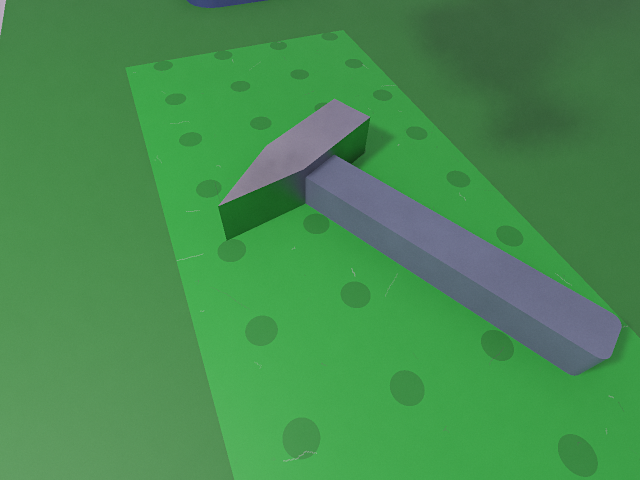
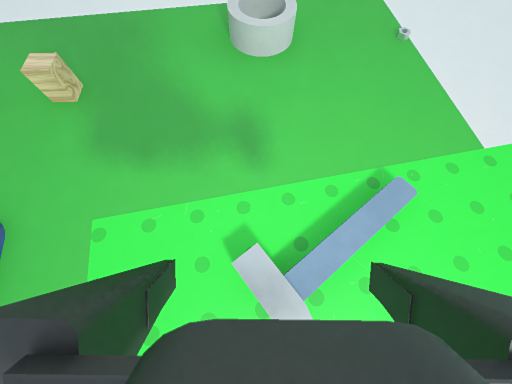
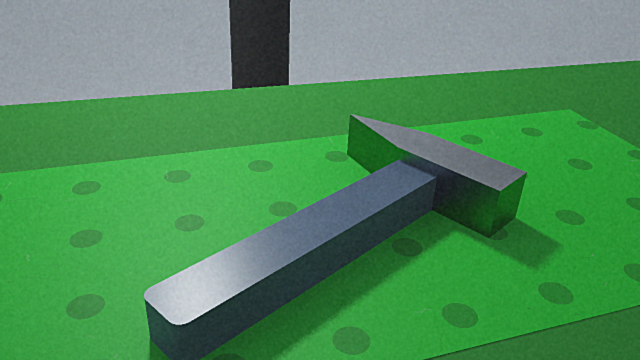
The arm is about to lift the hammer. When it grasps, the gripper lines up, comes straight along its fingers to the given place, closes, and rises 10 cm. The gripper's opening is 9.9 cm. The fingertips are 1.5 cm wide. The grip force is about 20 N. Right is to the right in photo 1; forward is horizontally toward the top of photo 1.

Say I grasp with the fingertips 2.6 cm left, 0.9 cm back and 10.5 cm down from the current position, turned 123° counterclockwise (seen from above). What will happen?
A finger hits the hammer on the way in.
